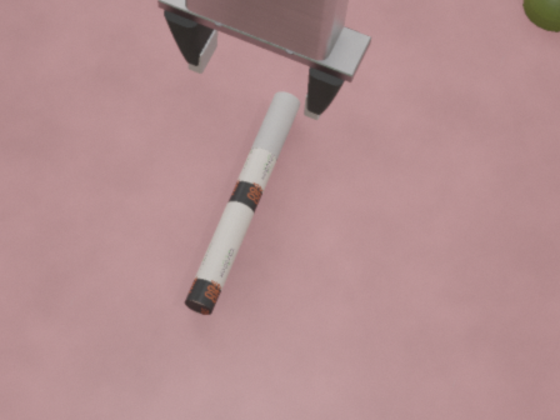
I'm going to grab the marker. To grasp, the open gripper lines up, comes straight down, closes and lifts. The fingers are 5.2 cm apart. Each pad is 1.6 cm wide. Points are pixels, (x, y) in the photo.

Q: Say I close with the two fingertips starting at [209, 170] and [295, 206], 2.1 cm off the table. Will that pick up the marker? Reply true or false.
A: false
